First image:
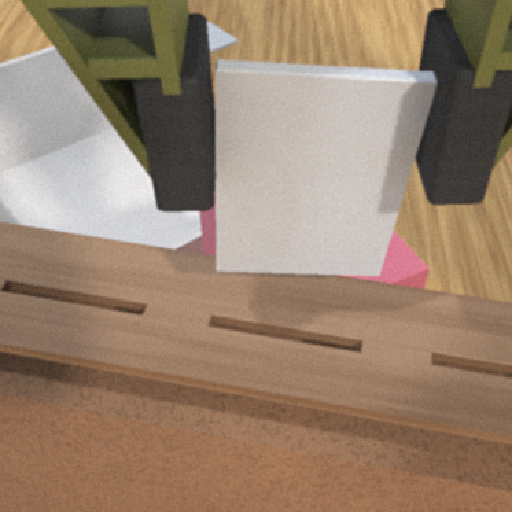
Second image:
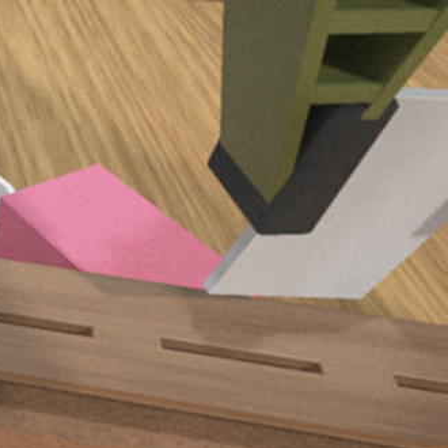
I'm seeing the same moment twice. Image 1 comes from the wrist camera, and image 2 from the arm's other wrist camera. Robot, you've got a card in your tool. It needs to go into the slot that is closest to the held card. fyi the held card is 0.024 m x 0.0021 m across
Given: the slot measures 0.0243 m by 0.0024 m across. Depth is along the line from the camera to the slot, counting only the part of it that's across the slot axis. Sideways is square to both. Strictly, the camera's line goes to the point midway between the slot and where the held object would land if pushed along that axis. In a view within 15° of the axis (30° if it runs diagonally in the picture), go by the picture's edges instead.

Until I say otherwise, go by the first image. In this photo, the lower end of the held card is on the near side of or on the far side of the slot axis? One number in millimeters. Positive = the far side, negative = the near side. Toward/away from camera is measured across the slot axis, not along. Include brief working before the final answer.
The first image: leading end at (298,269), slot at (284,332)
The second image: leading end at (281,291), slot at (240,354)
Let g be the gap along the axis, d the offset away from the first image's camera, and s the offset to the right in the first image
s ≈ 1.5 mm
In the first image it looks 9.4 mm out along the axis: 0.63 g + 0.78 d - 0.01 s = 9.4
In the second image it looks -1.1 mm across the axis (right is positive): -0.69 d + 0.73 s = -1.1
Solving: g = 11.0 mm, d = 3.2 mm
=> 3.2
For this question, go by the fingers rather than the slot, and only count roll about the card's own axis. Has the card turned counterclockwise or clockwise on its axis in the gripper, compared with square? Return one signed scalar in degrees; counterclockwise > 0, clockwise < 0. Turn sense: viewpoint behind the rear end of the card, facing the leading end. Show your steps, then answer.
Across its leading end, its midline runs from (216,266) to (378,271)
Square in the fingers, that would run from (216,266) to (378,271)
So it's rolled about 0°
=> 0
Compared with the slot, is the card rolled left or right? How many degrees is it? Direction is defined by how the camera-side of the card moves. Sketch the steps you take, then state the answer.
Across its leading end, its midline runs from (216,266) to (378,271)
Matched to the slot, that would run from (218,253) to (378,285)
So it's rolled about 13° right
=> Right, 13 degrees
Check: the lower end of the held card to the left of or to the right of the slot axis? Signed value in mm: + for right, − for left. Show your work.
Leading end at (298,269), slot at (284,332)
Gap along the axis ≈ 11.1 mm
Pushed straight in, it lands at (294,317)
Its miss has a component of 9.4 px right
Scale that way ≈ 6.28 px/mm
Offset = 9.4 / 6.28 = 1.5 mm
=> 1.5
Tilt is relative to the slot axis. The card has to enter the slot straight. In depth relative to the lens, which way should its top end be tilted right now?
Away from the lens
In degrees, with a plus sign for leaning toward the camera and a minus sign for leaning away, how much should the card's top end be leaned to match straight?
-2°
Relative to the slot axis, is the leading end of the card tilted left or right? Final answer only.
Left
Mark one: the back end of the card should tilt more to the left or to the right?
left
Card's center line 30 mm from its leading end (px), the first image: (325,86)
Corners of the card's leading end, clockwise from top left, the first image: (216,261), (377,266), (379,276), (216,272)
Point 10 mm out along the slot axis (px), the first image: (286,289)
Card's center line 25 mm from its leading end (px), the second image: (415,149)
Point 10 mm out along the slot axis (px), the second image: (275,312)
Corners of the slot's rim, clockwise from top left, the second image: (160,336), (319,361), (323,373), (162,347)
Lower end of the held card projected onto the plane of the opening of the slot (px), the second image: (243,340)
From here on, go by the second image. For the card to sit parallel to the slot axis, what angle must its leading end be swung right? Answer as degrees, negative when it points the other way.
4
